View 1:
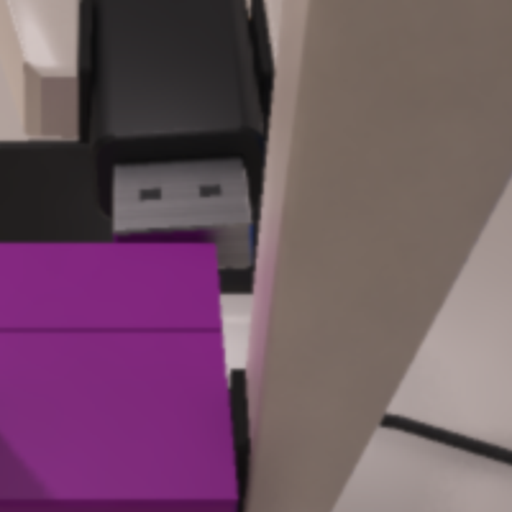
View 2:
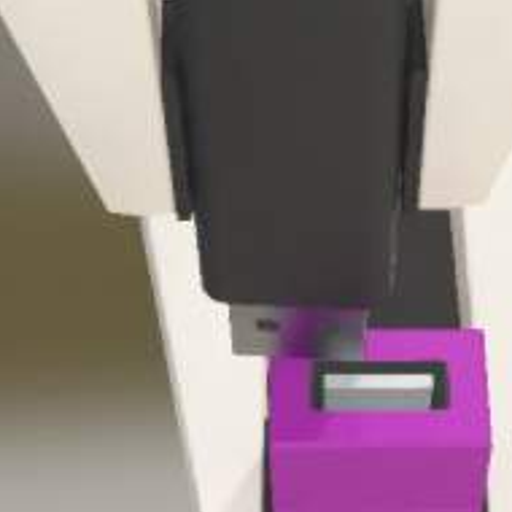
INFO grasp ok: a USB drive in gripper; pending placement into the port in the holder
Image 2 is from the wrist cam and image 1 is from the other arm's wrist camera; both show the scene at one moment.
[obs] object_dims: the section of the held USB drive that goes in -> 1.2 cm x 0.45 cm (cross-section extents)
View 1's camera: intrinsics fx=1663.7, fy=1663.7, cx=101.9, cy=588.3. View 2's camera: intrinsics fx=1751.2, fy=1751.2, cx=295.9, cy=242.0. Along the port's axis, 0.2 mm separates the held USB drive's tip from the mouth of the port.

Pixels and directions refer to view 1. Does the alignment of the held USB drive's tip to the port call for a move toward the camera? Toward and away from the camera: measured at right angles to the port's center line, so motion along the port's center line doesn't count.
no

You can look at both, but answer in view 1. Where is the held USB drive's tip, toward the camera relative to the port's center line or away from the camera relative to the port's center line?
toward

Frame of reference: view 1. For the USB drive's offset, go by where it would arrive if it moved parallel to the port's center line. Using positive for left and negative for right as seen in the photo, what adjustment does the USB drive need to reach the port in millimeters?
+7.3 mm

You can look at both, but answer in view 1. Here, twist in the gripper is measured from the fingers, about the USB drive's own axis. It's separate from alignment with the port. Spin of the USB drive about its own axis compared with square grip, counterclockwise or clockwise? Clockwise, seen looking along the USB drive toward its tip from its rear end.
clockwise

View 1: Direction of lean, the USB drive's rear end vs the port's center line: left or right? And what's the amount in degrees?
0°

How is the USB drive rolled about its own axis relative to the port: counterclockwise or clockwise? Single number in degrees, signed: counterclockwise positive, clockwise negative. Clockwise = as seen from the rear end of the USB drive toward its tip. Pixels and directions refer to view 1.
-4

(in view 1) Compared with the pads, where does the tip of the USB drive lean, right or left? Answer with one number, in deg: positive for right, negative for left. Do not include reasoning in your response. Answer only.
0

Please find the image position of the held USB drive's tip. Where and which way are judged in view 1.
(183, 250)

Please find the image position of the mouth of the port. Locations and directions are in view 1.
(102, 298)

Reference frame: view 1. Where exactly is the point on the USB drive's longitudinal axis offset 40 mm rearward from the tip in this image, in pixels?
(170, 36)

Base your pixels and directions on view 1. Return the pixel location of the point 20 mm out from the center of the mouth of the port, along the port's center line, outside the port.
(102, 179)

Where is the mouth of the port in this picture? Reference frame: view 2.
(379, 385)

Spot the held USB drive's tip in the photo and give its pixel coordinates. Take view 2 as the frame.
(299, 338)

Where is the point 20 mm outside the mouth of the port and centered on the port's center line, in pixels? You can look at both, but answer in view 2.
(385, 261)

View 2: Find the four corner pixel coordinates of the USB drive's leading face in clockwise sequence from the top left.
(236, 313), (367, 320), (364, 362), (231, 356)

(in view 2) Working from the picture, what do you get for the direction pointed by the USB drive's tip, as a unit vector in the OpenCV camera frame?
[0.01, 0.56, 0.83]

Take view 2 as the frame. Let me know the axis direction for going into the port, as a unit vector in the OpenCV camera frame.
[0.01, 0.56, 0.83]

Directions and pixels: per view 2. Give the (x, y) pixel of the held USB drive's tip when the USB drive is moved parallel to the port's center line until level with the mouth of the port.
(299, 339)

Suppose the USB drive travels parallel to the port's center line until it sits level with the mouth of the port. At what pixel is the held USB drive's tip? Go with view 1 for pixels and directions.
(183, 251)

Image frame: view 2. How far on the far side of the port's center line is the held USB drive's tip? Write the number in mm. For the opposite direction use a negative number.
+4.7

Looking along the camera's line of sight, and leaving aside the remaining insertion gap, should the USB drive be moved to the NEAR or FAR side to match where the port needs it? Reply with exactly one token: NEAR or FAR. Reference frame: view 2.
NEAR
